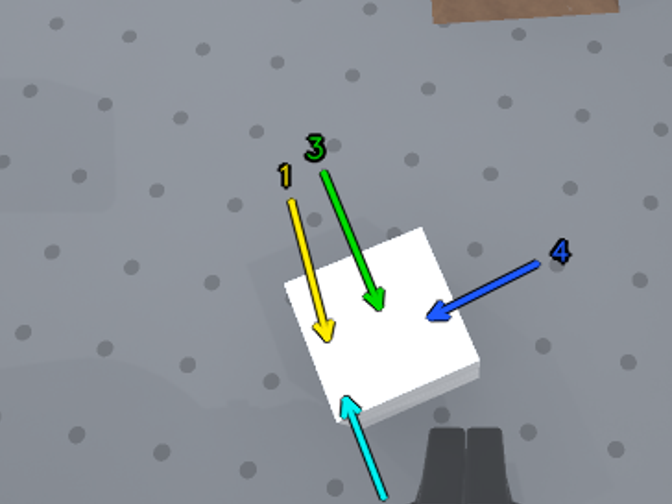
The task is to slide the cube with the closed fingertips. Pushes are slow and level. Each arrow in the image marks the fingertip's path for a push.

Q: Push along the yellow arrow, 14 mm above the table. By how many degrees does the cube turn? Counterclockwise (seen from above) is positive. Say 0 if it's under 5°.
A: 61

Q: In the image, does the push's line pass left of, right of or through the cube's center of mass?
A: Left of it

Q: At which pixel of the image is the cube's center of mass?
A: (389, 334)

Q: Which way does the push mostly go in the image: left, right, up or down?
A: down
